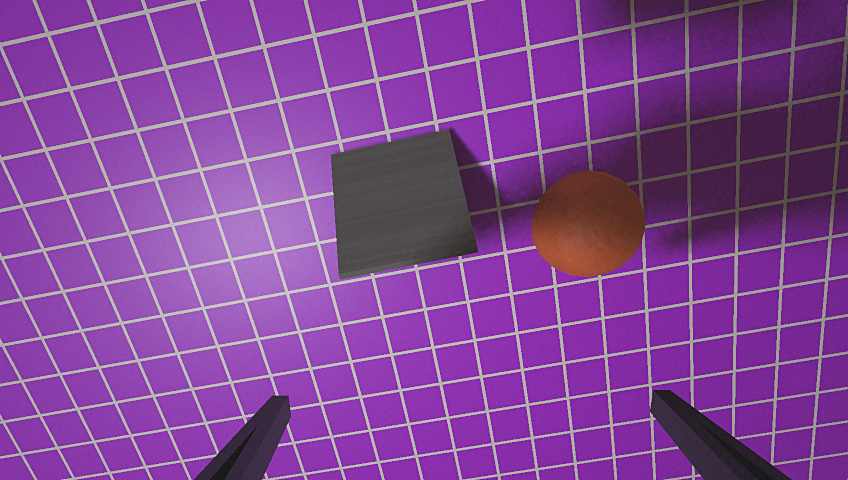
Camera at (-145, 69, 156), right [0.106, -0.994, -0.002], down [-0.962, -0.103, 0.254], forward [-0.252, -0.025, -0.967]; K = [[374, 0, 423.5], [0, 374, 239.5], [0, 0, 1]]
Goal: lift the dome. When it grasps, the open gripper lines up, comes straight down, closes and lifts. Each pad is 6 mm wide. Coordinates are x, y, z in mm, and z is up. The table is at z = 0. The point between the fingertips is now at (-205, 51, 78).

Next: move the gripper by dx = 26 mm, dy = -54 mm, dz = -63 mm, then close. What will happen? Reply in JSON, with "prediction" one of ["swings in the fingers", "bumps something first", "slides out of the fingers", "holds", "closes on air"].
{"prediction": "slides out of the fingers"}

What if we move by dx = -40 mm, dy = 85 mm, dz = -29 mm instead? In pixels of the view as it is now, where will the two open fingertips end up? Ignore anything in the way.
(67, 425) and (325, 421)

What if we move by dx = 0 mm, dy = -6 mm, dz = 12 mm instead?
(296, 447) and (711, 441)

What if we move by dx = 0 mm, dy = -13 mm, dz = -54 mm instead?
(372, 313) and (601, 309)

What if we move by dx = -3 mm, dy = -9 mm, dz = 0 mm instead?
(325, 418) and (684, 413)
